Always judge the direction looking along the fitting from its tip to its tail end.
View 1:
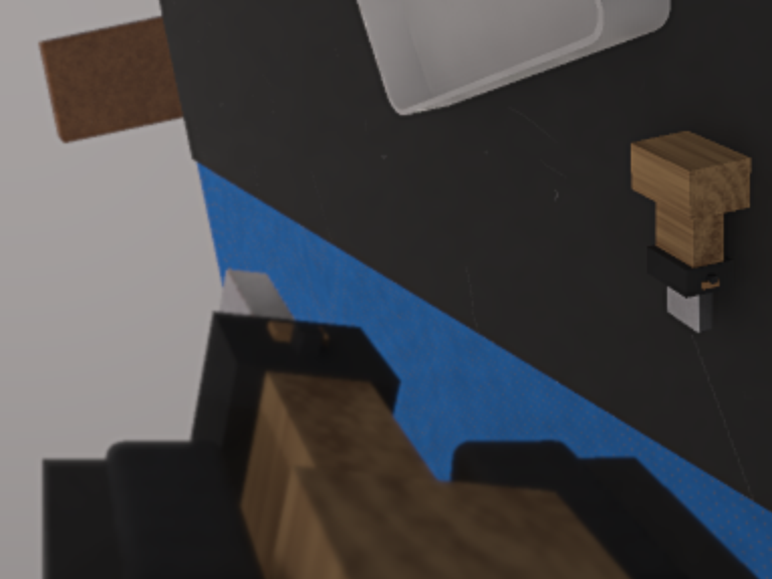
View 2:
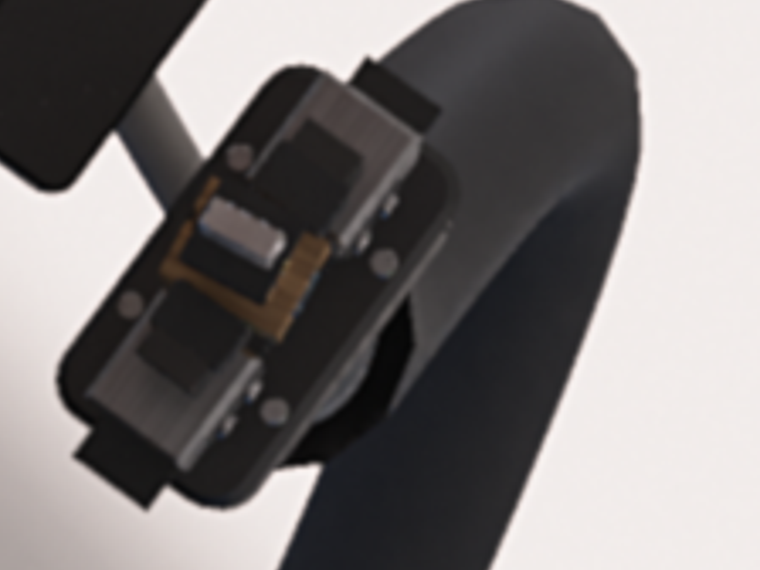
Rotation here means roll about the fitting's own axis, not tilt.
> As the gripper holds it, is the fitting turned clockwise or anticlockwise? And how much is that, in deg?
7.4° anticlockwise
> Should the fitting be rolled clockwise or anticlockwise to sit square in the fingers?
Clockwise
